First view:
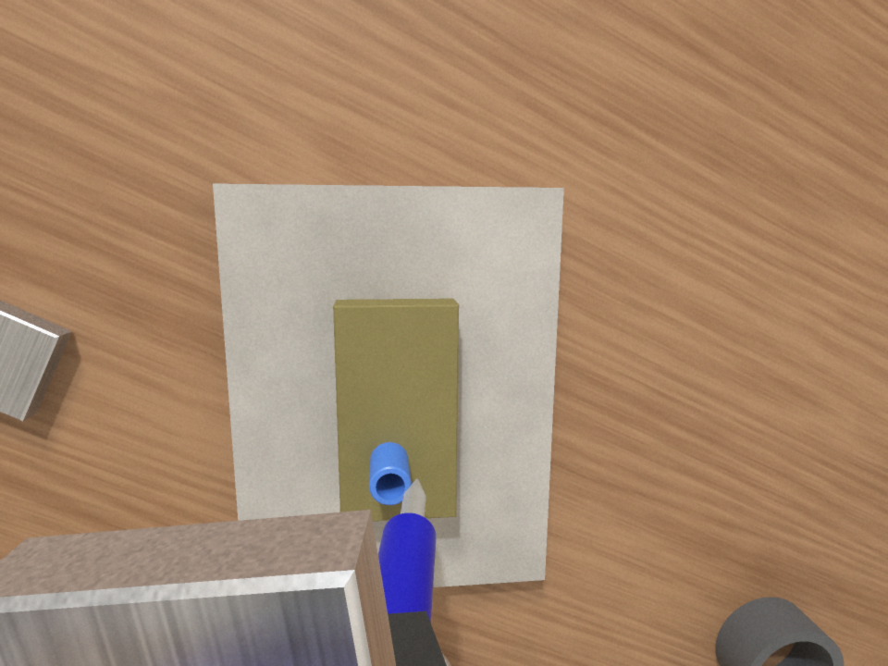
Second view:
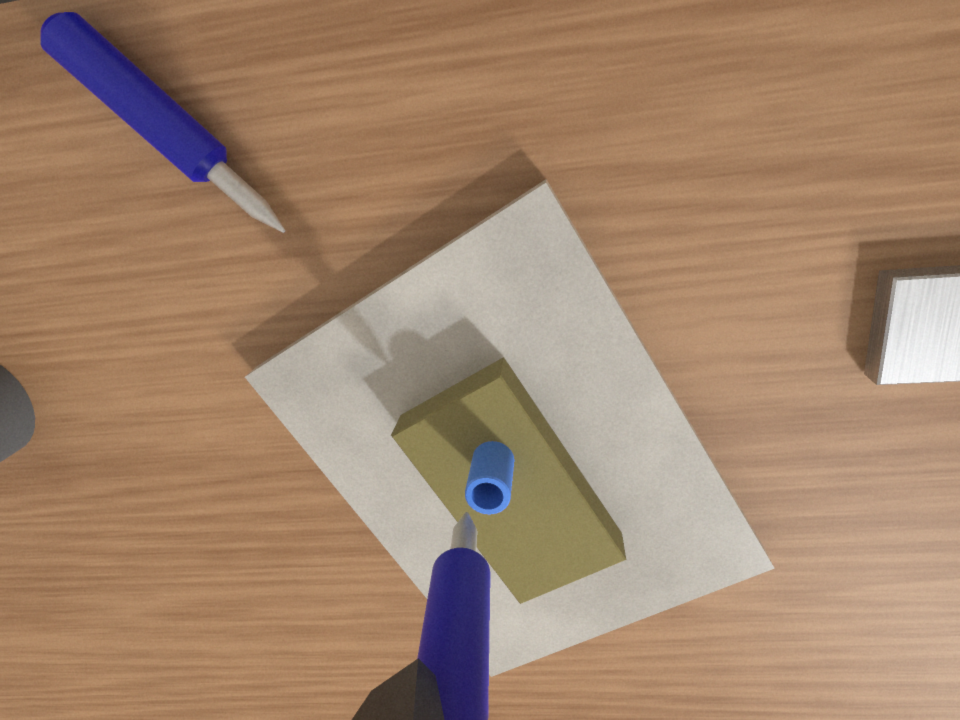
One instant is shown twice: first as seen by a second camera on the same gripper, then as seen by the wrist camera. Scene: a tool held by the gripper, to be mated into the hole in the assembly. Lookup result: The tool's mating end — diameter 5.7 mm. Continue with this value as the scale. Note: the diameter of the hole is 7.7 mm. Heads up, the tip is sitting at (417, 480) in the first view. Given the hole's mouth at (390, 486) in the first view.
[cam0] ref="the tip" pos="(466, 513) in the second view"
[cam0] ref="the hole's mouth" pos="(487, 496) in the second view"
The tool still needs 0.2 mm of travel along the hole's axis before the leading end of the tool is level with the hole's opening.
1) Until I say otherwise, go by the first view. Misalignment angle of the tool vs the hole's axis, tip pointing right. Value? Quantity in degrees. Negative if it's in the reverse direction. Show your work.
Tip at (417, 480)
30 mm back along its center line: (407, 553)
If it were straight, that would be at (426, 545)
The difference has a component of 20.0 px left
At about 4.74 px/mm, that's 20.0 / 4.74 = 4.2 mm
Its tail end leans asin(4.2 / 30) = 8° that way, so its tip points right
So: 8

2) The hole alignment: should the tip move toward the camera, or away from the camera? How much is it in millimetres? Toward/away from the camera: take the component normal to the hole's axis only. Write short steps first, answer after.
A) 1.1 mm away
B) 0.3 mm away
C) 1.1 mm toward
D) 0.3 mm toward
The first view: tip at (417, 480), hole at (390, 486)
The second view: tip at (466, 513), hole at (487, 496)
Let g be the gap along the axis, d the offset away from the first view's camera, and s the offset to the right in the first view
s ≈ 7.1 mm
In the first view it looks -1.2 mm out along the axis: 0.45 g + 0.89 d - 0.05 s = -1.2
In the second view it looks 4.9 mm out along the axis: 0.58 g - 0.57 d + 0.58 s = 4.9
Solving: g = 0.3 mm, d = -1.1 mm
So: A

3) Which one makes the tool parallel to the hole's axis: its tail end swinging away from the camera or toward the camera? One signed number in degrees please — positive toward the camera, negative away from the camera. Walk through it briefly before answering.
Tip at (417, 480)
30 mm back along its center line: (407, 553)
If it were straight, that would be at (426, 545)
The difference has a component of 6.2 px away from the camera
At about 4.23 px/mm, that's 6.2 / 4.23 = 1.5 mm
Its tail end leans asin(1.5 / 30) = 3° that way, so its tip points toward the camera
So: 3
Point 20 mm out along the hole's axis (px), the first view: (392, 527)
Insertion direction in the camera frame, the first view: [-0.11, -0.21, 0.97]
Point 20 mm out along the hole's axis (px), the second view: (478, 552)
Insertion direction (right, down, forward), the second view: [0.11, -0.38, 0.92]
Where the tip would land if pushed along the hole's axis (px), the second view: (466, 512)
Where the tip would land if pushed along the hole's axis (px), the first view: (417, 479)

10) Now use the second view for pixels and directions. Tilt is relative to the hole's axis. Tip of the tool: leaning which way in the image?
Left
